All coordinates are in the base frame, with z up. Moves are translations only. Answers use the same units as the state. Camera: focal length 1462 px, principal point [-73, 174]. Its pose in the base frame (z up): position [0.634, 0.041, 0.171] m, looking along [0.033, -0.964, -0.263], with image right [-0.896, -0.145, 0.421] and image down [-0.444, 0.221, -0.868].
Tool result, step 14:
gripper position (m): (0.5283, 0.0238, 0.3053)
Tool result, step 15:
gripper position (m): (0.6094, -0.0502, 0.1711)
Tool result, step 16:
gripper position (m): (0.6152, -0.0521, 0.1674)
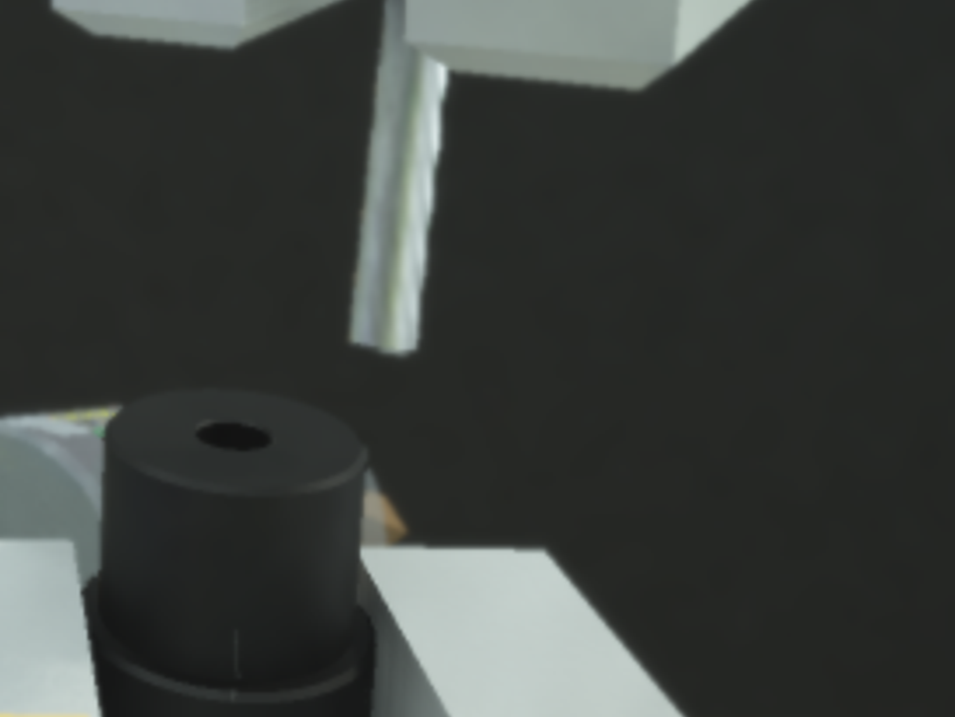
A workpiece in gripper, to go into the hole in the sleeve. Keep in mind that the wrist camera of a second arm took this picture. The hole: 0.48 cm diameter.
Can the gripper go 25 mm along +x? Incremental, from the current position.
(0.0250, 0.0000, 0.0000)
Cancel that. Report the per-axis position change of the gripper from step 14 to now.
(0.0869, -0.0759, -0.1379)
